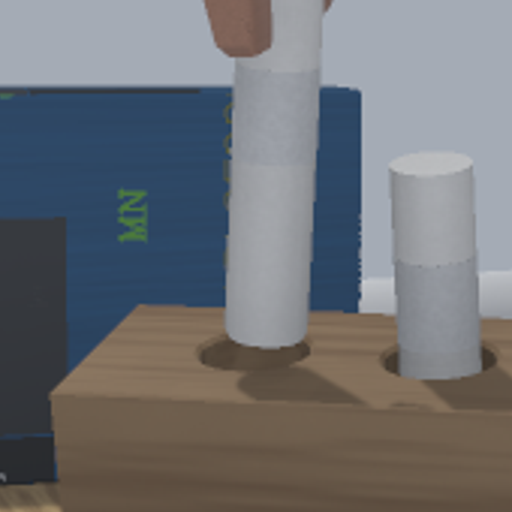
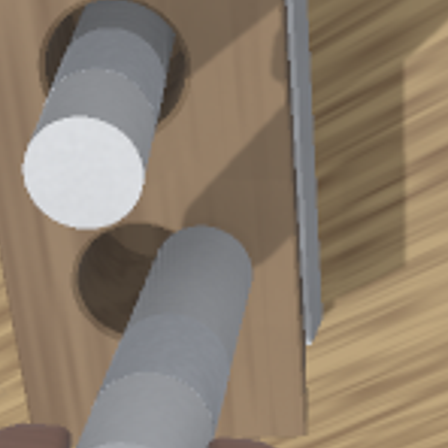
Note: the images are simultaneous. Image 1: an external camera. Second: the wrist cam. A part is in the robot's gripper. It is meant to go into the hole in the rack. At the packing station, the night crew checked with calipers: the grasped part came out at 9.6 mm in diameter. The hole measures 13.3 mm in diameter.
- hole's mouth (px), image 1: [254, 349]
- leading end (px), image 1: [265, 335]
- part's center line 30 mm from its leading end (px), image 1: [277, 81]
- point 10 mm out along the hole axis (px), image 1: [249, 269]
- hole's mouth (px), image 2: [141, 284]
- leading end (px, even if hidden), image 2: [204, 268]
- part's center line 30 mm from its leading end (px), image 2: [155, 415]
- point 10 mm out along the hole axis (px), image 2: [132, 334]
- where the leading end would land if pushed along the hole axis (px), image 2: [206, 247]
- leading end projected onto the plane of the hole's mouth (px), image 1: [268, 372]
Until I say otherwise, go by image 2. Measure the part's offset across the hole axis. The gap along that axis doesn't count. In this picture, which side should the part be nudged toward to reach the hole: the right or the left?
It should be nudged toward the left.
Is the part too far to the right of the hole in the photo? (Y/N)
Y
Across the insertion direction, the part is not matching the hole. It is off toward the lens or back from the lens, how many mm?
Toward the lens, 5.3 mm.
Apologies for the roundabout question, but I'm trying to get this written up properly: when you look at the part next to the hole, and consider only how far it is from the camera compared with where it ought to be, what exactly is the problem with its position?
It's too close to the camera
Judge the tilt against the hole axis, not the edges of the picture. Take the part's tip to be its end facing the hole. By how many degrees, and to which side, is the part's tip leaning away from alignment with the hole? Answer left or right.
5 degrees, right
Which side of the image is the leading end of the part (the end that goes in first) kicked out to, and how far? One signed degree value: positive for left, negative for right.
-5°
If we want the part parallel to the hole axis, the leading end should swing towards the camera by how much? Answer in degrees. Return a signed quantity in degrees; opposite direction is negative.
+4
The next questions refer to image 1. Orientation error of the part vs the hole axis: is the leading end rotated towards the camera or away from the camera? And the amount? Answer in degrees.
towards, 2°
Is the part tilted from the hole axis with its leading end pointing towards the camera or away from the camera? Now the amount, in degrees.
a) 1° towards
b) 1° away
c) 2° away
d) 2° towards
d
